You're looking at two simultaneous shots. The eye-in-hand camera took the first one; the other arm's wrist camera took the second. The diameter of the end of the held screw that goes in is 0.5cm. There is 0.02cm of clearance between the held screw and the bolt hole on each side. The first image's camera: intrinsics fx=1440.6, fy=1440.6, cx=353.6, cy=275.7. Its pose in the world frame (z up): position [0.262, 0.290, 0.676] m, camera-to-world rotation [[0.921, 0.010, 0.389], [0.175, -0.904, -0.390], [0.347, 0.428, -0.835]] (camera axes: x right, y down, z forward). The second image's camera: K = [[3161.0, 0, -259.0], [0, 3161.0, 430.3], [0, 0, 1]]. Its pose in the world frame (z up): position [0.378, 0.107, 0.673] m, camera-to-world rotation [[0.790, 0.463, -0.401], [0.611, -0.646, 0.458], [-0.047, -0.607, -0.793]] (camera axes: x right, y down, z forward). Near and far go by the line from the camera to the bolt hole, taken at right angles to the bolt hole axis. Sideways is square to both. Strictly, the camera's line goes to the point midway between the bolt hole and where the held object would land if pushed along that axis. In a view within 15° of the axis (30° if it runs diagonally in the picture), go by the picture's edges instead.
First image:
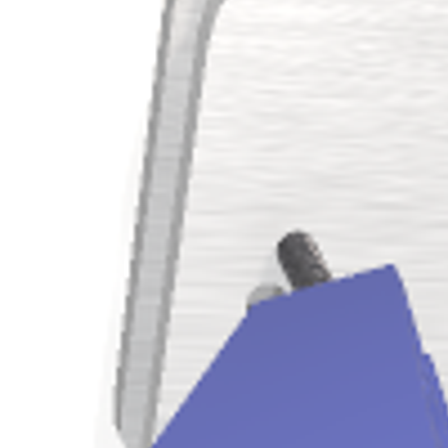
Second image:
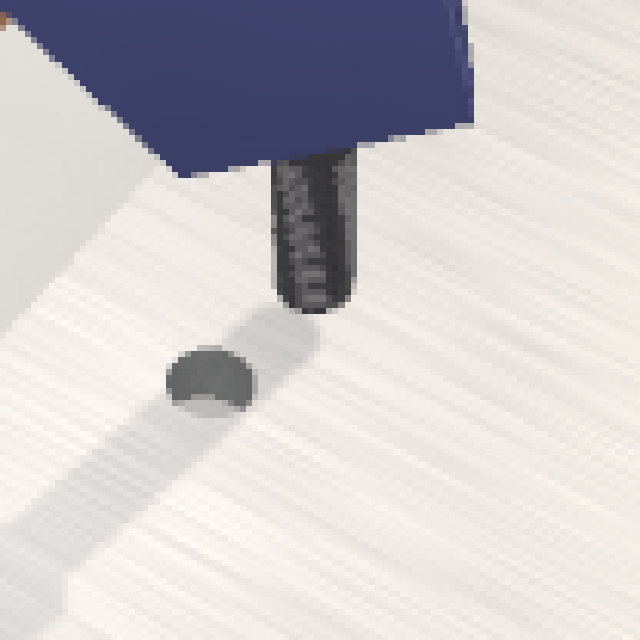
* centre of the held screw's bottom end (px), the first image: [295, 248]
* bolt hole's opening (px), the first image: [266, 302]
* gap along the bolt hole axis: 2 mm
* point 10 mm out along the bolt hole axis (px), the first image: [290, 339]
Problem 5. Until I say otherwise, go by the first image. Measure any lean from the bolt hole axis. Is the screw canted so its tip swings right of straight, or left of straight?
Right
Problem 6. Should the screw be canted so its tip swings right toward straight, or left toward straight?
Left
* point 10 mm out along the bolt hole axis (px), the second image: [223, 275]
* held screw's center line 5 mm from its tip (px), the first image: [304, 268]
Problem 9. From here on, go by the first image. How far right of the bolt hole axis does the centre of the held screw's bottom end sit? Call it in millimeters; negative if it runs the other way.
+7
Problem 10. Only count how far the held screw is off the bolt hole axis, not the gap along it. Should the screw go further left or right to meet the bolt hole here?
left
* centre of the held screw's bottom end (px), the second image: [314, 283]
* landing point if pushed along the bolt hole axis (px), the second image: [311, 306]
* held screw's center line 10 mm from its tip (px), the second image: [313, 177]
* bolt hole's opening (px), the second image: [211, 383]
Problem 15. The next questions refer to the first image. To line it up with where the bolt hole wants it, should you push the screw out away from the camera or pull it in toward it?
Push out
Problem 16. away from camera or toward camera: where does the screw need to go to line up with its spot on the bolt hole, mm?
away from camera, 5 mm
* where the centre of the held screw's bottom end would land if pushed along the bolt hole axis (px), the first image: [289, 240]
